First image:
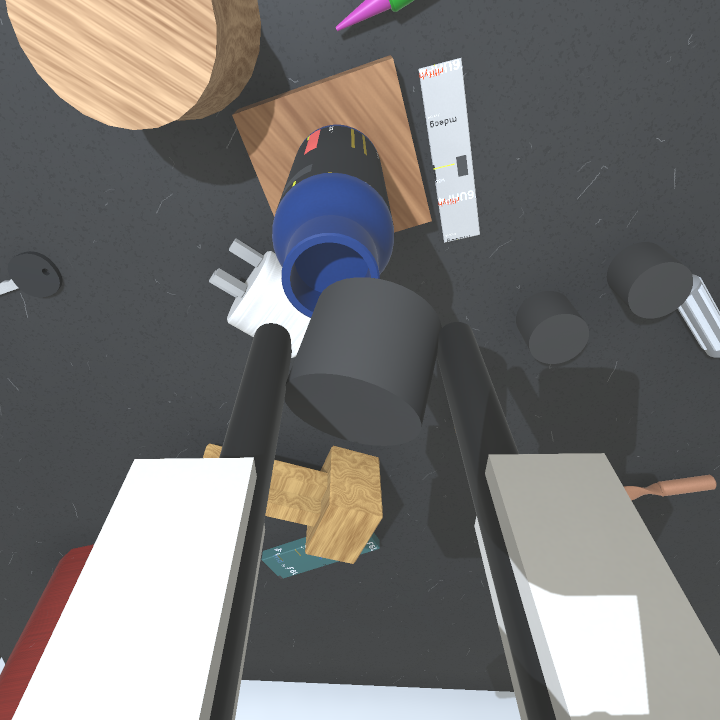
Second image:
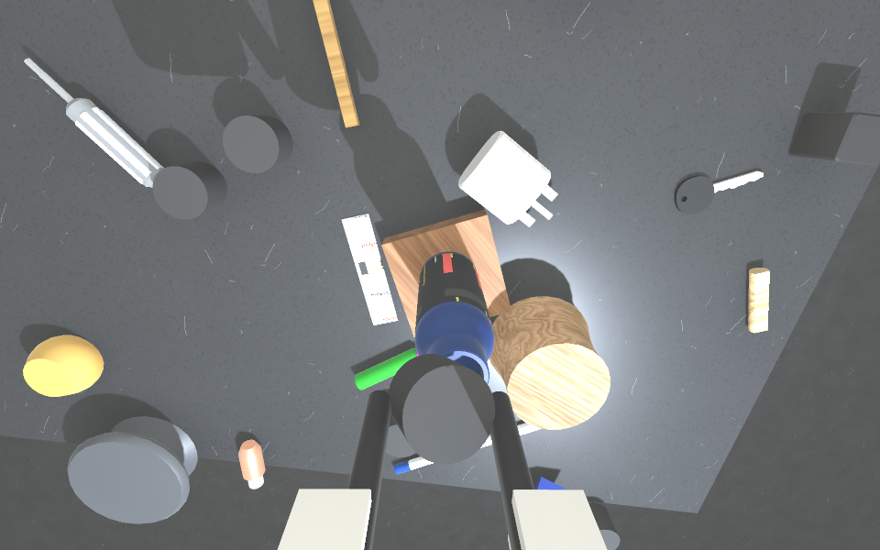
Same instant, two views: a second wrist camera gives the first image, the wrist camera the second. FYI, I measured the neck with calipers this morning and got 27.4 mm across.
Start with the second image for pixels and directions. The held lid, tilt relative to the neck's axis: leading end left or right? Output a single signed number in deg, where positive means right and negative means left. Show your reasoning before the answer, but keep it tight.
Leading end at [428, 395]
20 mm back along its center line: [444, 408]
If it were straight, that would be at [428, 430]
The difference has a component of 16.6 px right
At about 2.87 px/mm, that's 16.6 / 2.87 = 5.8 mm
Its rear end leans asin(5.8 / 20) = 17° that way, so its leading end points left
Answer: -17
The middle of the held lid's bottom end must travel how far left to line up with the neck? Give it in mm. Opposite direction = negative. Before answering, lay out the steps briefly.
Leading end at [428, 395], neck at [458, 377]
Gap along the axis ≈ 16.6 mm
Pushed straight on, it lands at [429, 370]
Its miss has a component of 28.7 px left
Scale that way ≈ 2.32 px/mm
Offset = 28.7 / 2.32 = 12.4 mm
Answer: -12.4
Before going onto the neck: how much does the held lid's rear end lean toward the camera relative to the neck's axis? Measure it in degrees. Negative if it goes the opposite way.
22
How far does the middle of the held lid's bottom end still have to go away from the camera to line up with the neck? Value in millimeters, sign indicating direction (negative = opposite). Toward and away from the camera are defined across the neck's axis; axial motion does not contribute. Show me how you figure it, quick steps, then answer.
The second image: leading end at [428, 395], neck at [458, 377]
The first image: leading end at [378, 320], neck at [330, 280]
Let g be the gap along the axis, d the offset away from the second image's camera, and s the offset to the right in the second image
s ≈ -12.4 mm
In the second image it looks 5.7 mm out along the axis: 0.57 g + 0.82 d + 0.05 s = 5.7
In the first image it looks 9.1 mm out along the axis: 0.44 g - 0.89 d + 0.14 s = 9.1
Solving: g = 16.7 mm, d = -3.9 mm
Answer: 3.9
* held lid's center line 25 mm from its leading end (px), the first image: [353, 405]
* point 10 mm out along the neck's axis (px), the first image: [329, 297]
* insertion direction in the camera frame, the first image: [-0.02, -0.56, 0.83]
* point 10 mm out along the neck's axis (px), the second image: [459, 391]
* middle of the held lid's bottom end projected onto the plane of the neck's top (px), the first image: [375, 290]
